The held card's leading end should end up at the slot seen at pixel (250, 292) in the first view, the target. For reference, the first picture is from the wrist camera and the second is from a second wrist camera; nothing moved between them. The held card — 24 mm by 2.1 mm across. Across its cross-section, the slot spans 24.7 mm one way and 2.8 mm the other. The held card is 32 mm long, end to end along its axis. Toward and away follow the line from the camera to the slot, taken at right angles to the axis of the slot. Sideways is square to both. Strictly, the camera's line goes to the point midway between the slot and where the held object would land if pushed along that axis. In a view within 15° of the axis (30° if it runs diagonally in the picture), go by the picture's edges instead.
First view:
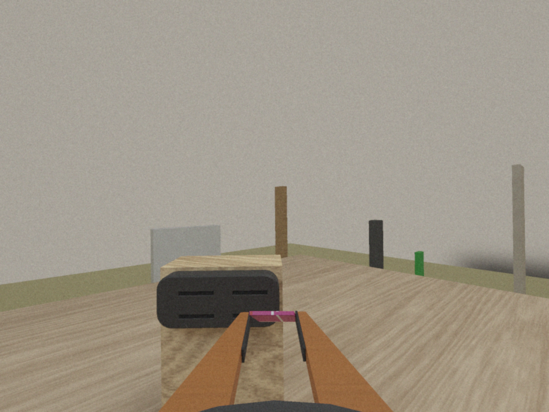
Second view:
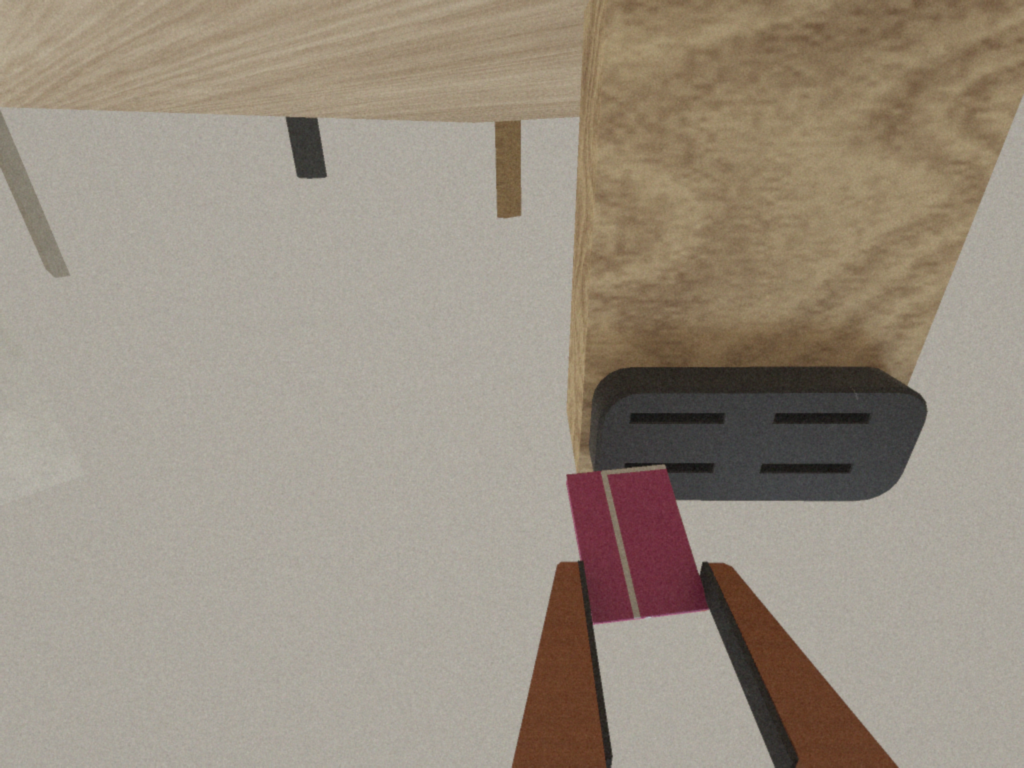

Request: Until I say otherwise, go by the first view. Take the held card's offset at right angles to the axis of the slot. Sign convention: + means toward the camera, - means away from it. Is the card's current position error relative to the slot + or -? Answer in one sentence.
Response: The error is -.
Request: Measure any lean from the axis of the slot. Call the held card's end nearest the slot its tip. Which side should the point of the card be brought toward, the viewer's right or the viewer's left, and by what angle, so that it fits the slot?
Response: The viewer's left, 10°
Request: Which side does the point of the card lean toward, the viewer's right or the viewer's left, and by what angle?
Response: The viewer's right, 10°
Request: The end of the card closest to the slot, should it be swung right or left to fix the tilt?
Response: It should be swung left.
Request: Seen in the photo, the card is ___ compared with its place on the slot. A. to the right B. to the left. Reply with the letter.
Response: A
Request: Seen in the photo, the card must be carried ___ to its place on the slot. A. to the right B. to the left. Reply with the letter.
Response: B
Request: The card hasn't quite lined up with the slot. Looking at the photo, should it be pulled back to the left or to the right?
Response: It should be pulled back to the left.
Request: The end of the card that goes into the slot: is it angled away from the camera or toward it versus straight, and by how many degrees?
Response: Away from the camera, 29°
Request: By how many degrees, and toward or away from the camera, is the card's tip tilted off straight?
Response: 29 degrees, away from the camera.
